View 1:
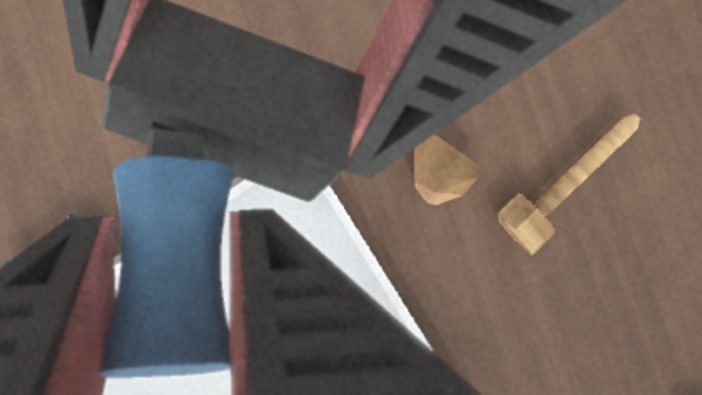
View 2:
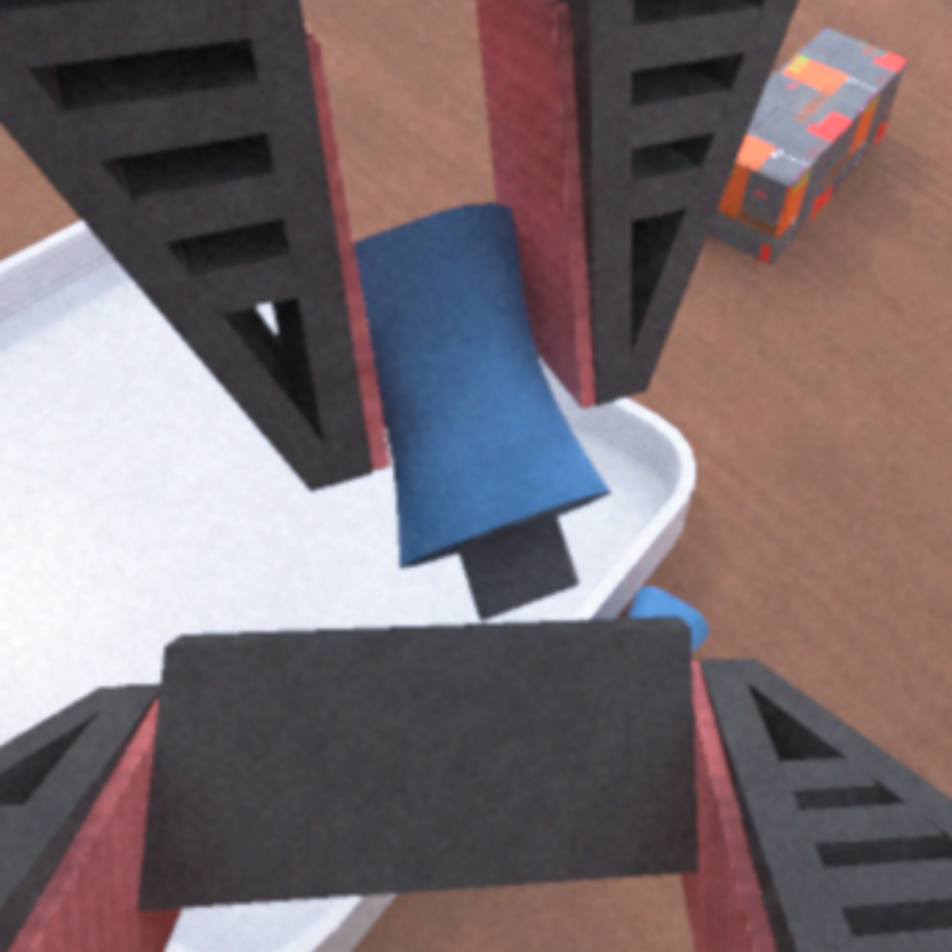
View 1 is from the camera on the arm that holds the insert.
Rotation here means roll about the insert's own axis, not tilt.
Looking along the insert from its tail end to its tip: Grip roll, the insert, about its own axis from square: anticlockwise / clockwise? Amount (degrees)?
23 degrees clockwise
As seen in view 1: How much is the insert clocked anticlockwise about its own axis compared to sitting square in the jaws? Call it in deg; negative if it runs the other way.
-23
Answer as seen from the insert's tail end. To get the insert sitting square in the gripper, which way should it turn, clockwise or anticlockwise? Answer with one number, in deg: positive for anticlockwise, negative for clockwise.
23
